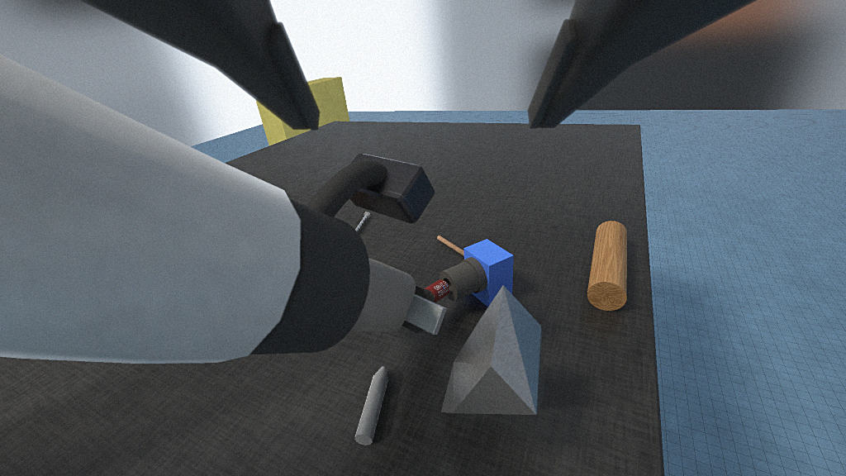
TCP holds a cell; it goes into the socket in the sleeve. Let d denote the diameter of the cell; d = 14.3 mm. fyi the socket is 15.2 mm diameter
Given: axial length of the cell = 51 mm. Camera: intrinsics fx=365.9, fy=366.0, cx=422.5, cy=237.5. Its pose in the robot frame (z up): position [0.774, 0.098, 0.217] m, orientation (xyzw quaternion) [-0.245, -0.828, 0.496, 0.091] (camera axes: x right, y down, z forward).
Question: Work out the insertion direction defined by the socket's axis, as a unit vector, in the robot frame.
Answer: [-1.00, 0.00, 0.00]

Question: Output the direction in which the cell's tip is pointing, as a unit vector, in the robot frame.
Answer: [-0.90, -0.39, -0.21]

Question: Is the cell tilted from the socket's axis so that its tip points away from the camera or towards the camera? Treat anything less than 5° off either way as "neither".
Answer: Away

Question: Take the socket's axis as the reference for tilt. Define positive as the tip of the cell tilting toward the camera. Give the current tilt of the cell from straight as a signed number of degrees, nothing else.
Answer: -26

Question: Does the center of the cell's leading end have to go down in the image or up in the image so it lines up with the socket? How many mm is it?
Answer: Down, 0.7 mm

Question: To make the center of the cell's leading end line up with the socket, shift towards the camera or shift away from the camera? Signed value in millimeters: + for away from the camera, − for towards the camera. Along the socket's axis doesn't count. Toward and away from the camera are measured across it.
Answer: +0.3
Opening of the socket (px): (448, 286)
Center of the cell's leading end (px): (442, 287)
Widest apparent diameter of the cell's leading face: 17 px
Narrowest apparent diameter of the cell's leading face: 13 px
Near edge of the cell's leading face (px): (448, 284)
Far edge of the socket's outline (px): (444, 287)
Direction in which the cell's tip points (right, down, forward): [0.60, -0.25, 0.76]
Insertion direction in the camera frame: [0.86, -0.32, 0.39]
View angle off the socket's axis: 66°
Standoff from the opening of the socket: 5.2 mm
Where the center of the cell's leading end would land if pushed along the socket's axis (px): (447, 285)
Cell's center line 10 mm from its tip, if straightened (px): (432, 292)
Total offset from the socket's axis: 0.8 mm
